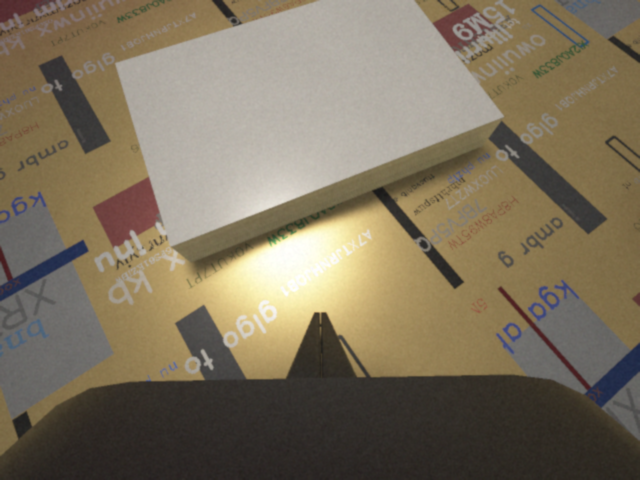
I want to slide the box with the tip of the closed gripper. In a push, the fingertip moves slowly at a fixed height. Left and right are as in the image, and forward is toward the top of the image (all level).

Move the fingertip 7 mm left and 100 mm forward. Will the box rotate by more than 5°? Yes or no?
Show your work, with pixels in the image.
The push goes from [320, 318] to [307, 136].
In the image, it goes mostly up.
The center of mass is at [303, 105].
The push's line passes through the center of mass.
Pushing up, through the center of mass, slides it with almost no turn.
Answer: No

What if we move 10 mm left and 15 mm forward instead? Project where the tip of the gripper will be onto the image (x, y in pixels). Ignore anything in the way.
[300, 286]
